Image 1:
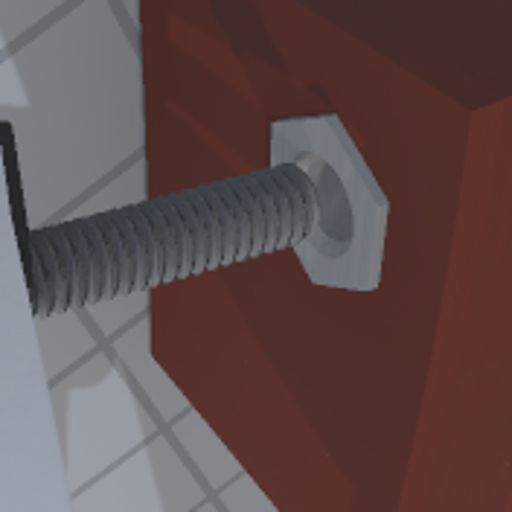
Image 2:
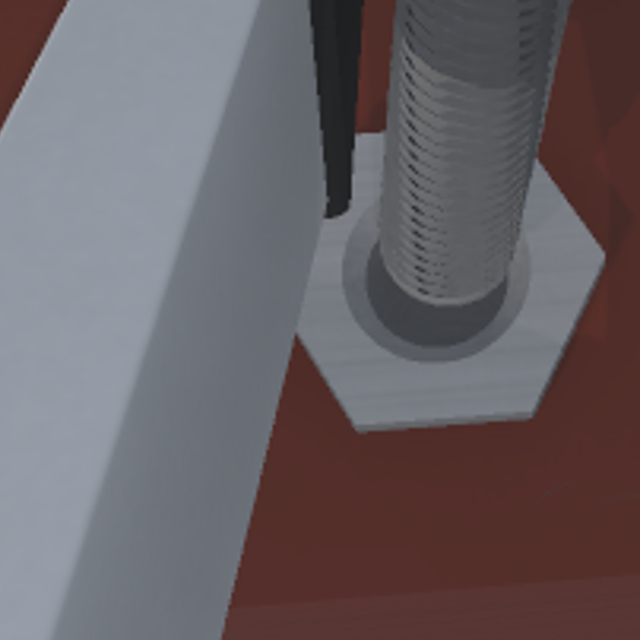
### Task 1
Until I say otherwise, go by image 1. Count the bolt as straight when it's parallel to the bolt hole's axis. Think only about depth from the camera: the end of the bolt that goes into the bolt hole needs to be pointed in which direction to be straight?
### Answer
Toward the camera
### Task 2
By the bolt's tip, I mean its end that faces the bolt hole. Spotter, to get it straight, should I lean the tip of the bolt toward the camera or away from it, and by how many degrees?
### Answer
Toward the camera, 3.2°
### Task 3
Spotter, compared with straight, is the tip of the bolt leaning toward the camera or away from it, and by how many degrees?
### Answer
Away from the camera, 3.2°
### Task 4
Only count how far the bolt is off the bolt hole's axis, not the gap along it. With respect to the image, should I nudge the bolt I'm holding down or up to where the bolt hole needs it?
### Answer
down
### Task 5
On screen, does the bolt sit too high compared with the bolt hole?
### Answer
Yes
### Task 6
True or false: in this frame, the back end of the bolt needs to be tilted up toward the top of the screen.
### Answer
False
